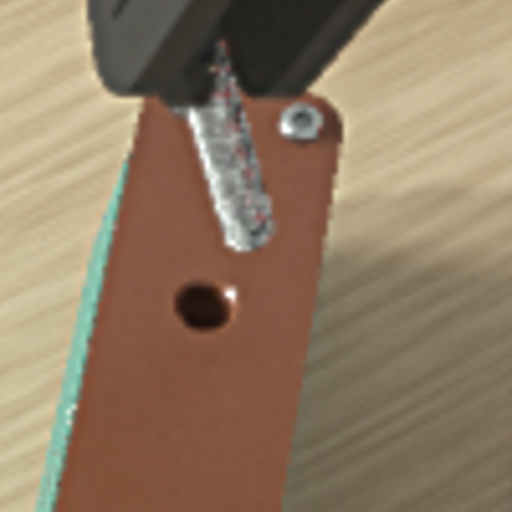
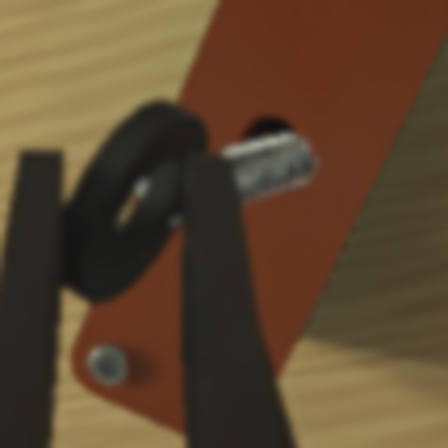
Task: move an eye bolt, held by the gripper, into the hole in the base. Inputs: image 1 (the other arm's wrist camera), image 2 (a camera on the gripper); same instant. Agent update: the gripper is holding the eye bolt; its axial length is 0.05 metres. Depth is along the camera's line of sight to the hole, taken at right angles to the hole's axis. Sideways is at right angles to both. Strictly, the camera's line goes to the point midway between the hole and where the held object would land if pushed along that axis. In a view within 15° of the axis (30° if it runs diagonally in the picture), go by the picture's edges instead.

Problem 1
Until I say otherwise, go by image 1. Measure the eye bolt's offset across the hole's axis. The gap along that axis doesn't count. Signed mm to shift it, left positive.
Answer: 3 mm
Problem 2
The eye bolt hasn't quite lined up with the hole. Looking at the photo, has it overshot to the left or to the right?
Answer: It has overshot to the right.
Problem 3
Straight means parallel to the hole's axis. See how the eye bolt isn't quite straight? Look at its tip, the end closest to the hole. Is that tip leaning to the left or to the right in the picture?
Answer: Right
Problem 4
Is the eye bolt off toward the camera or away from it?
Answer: away
